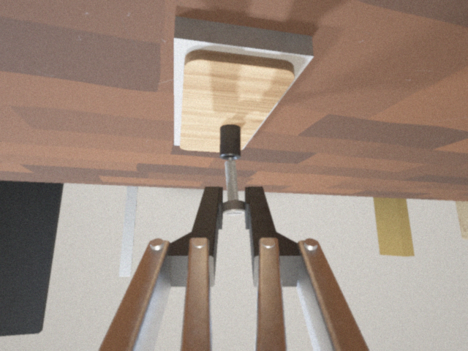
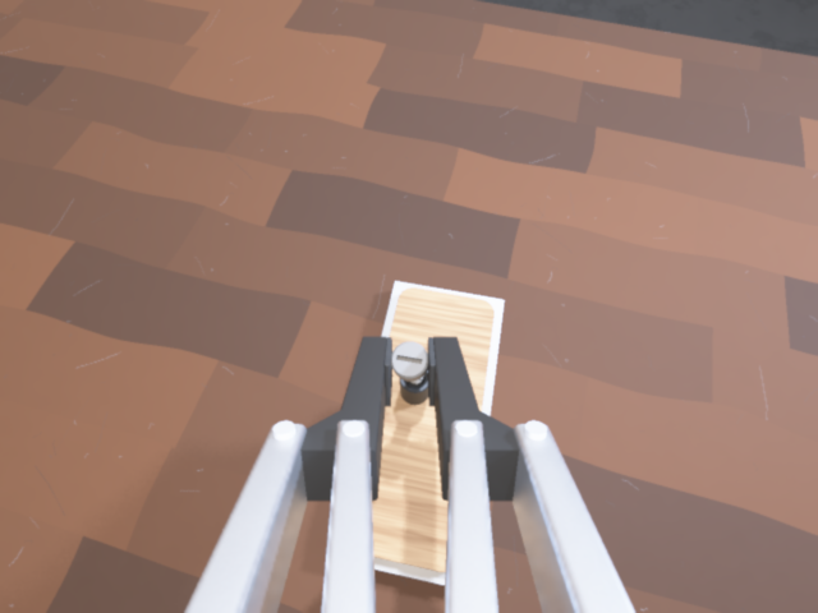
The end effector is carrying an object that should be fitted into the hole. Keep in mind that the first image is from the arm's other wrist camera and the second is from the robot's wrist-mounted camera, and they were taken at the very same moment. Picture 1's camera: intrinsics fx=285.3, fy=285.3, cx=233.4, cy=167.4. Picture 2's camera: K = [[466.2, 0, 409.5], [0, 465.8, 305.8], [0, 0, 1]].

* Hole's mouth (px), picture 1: (230, 157)
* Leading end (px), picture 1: (230, 162)
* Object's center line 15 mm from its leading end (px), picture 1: (232, 188)
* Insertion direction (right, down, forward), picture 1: [0.00, -0.97, 0.24]
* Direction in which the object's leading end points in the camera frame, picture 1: [-0.08, -0.92, 0.38]
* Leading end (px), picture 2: (415, 375)
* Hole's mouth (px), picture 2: (415, 377)
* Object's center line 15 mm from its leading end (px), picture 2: (412, 367)
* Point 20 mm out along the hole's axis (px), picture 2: (416, 357)
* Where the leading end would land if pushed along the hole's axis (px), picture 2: (415, 378)
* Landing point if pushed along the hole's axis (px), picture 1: (230, 157)
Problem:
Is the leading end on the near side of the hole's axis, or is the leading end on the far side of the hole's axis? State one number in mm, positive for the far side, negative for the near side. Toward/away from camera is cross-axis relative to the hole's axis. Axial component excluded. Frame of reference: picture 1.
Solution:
0
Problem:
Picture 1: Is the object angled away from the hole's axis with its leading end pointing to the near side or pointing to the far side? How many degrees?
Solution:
8 deg to the far side
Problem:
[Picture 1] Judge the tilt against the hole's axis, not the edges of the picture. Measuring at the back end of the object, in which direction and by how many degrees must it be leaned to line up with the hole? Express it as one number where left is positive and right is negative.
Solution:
+4°
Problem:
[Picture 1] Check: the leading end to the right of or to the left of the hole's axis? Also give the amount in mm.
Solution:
0 mm
